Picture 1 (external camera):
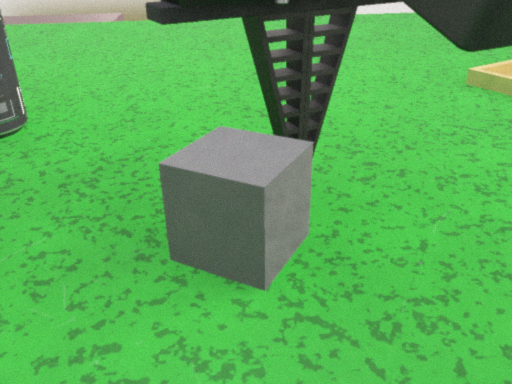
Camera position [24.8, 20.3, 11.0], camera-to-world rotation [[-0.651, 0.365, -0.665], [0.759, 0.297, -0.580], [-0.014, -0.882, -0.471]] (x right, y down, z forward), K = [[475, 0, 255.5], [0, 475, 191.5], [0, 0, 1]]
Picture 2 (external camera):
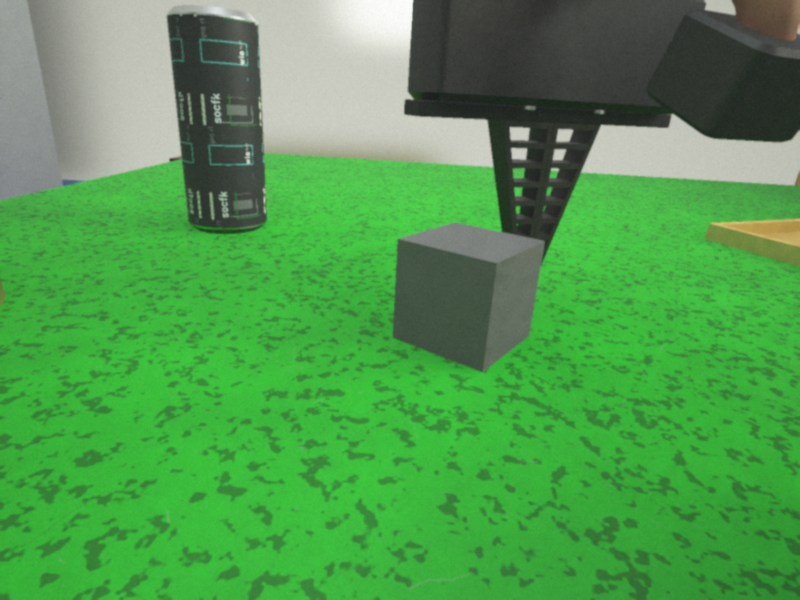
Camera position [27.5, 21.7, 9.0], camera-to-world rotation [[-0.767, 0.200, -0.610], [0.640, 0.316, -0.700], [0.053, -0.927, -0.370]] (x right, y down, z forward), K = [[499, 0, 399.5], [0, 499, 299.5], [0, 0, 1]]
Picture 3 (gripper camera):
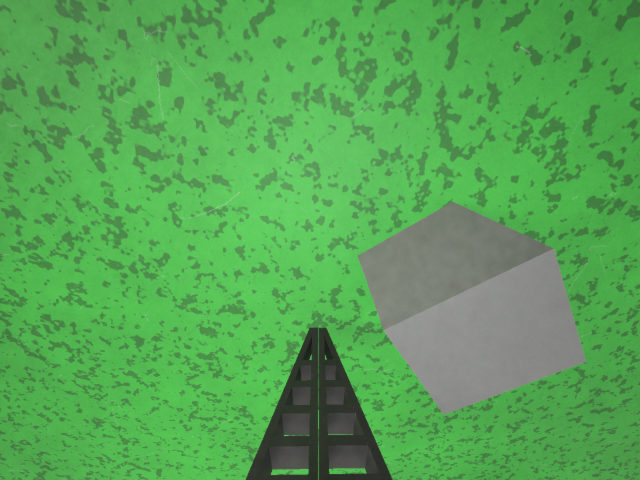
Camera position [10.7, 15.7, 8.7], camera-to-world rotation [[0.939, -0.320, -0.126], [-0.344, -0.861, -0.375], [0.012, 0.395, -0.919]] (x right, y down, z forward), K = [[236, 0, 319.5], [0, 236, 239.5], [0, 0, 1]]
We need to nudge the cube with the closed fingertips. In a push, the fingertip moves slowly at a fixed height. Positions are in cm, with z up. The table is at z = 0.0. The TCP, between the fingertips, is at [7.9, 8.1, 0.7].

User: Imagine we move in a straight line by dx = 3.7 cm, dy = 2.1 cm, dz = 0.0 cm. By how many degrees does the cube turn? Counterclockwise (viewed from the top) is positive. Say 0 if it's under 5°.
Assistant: -27

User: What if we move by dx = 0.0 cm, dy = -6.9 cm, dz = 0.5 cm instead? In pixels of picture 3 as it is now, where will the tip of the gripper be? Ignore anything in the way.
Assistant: [362, 433]
